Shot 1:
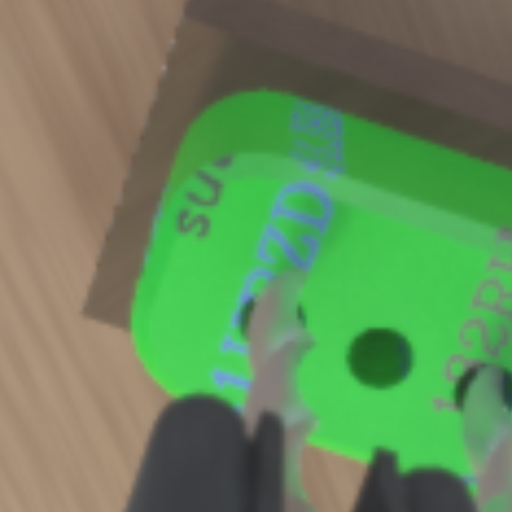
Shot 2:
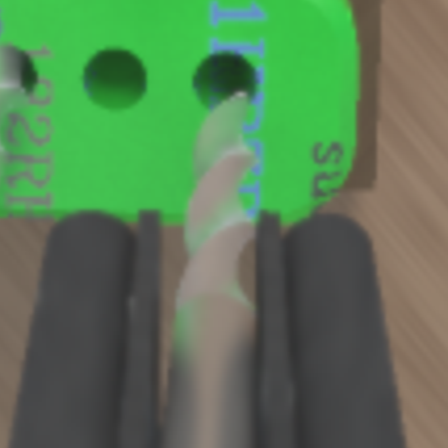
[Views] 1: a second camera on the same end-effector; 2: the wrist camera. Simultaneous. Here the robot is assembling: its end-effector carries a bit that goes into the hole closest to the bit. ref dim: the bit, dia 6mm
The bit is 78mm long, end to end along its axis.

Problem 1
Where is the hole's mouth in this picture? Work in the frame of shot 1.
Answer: (272, 322)
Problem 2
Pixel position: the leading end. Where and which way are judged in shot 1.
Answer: (281, 288)
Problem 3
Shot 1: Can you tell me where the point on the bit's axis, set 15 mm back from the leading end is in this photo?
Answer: (281, 356)
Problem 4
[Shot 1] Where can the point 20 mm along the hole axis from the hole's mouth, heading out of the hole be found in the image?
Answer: (266, 419)
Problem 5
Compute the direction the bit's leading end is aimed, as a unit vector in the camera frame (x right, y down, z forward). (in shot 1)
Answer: [0.01, -0.32, 0.95]
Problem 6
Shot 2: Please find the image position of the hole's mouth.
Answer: (225, 82)
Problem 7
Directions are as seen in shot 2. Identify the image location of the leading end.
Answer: (228, 119)
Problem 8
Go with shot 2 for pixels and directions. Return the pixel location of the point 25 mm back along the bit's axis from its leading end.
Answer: (221, 225)
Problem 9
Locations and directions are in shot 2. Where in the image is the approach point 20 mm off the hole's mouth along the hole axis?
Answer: (224, 159)
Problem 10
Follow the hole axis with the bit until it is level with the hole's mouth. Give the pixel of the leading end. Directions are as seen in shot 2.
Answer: (228, 119)
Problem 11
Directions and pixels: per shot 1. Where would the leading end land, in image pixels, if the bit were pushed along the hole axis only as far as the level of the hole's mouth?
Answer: (281, 287)
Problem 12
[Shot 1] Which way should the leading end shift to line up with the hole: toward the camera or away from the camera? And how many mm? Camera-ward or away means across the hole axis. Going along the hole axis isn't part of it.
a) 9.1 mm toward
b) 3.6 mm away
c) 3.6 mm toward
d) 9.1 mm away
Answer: b
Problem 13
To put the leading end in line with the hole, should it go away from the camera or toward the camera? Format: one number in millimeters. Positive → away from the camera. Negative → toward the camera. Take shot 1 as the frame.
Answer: 3.6
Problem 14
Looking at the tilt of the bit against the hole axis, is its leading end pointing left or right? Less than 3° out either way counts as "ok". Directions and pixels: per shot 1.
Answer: ok
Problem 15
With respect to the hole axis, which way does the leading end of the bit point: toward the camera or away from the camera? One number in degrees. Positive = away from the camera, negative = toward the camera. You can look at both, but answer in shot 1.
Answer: 0
